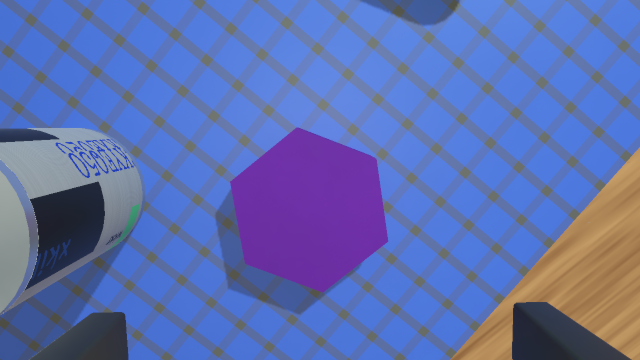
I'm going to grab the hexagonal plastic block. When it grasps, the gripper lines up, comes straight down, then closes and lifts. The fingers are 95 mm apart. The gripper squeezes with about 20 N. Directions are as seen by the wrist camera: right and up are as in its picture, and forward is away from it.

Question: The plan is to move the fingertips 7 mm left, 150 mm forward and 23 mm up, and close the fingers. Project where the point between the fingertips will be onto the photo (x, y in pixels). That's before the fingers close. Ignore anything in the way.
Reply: [308, 207]

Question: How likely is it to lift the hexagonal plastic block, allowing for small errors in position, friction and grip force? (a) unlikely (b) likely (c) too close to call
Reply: b
